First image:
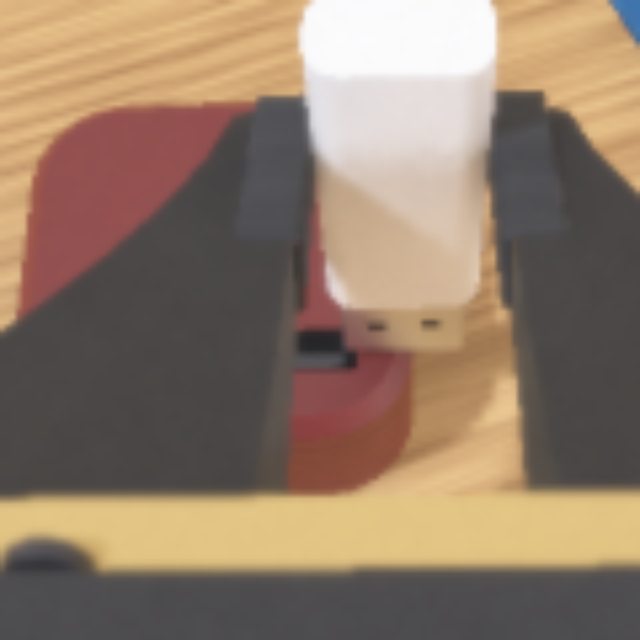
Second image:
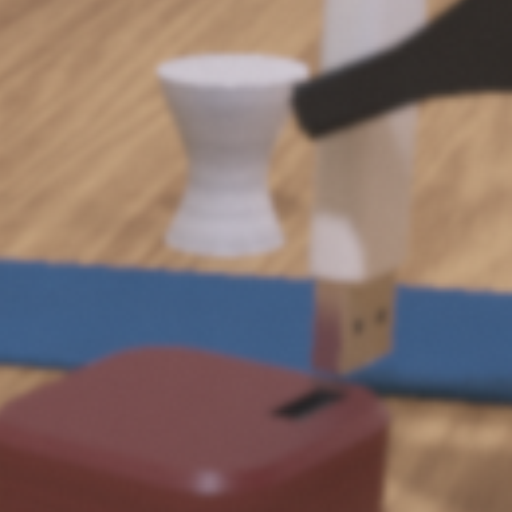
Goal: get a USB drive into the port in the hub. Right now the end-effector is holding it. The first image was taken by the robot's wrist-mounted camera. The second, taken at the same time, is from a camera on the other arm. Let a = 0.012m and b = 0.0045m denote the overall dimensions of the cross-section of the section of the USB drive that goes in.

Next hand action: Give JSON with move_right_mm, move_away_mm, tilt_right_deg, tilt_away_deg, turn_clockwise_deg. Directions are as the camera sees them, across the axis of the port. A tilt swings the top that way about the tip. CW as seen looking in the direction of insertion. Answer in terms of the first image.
{"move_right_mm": -11.0, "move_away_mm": 0.0, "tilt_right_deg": 0, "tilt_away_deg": 0, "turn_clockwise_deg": -1}
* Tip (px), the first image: (403, 330)
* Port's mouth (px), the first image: (297, 350)
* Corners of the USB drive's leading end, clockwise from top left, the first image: (344, 311), (462, 309), (463, 349), (344, 351)
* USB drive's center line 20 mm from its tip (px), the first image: (402, 232)
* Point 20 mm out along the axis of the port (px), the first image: (282, 256)
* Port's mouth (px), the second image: (309, 404)
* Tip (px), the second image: (351, 361)
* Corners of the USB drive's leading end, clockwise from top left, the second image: (309, 370), (360, 346), (391, 353), (341, 377)
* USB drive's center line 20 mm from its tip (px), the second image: (361, 205)
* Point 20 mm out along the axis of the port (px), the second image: (318, 246)
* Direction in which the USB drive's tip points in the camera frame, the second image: [0.04, 0.91, 0.42]
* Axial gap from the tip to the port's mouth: 2.5 mm
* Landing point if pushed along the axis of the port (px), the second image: (349, 380)
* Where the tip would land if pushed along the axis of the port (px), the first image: (403, 340)
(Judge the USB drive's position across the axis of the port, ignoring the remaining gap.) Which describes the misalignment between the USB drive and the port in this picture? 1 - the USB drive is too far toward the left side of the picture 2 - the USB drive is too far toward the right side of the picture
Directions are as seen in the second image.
2
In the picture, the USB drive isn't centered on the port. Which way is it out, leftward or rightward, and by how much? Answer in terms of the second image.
Rightward, 4.7 mm
